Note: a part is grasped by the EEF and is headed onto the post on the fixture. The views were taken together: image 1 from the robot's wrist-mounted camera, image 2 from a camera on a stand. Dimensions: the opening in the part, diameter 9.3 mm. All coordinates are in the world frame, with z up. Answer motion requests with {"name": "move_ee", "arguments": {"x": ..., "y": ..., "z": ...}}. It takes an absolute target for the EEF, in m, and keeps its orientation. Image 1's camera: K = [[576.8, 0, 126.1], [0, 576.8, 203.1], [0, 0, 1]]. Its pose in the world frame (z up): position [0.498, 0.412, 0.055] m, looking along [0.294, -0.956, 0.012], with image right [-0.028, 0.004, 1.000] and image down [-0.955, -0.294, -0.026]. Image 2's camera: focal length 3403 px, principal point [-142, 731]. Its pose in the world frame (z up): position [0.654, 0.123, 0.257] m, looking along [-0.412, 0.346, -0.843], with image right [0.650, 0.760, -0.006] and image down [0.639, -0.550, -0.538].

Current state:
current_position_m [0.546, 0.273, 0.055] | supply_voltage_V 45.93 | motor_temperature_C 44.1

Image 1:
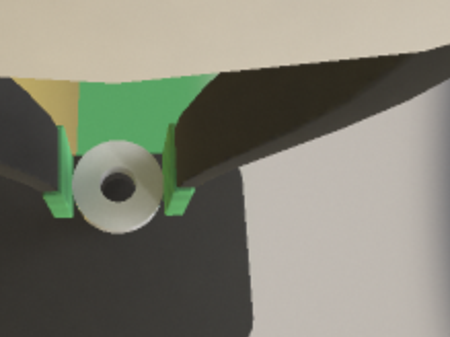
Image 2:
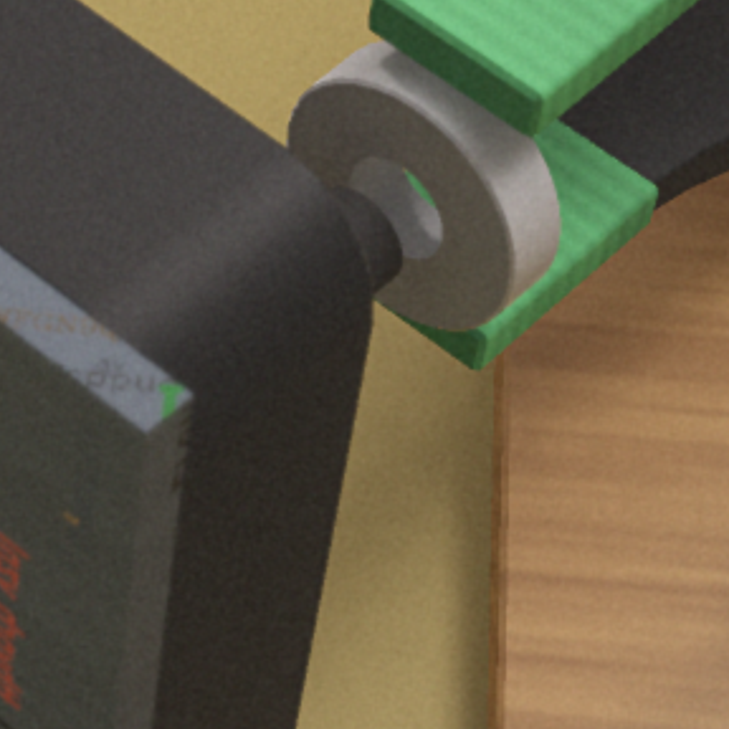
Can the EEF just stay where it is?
{"name": "move_ee", "arguments": {"x": 0.546, "y": 0.273, "z": 0.055}}
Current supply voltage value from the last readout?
45.93 V
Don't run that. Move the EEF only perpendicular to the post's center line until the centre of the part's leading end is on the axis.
{"name": "move_ee", "arguments": {"x": 0.546, "y": 0.273, "z": 0.055}}
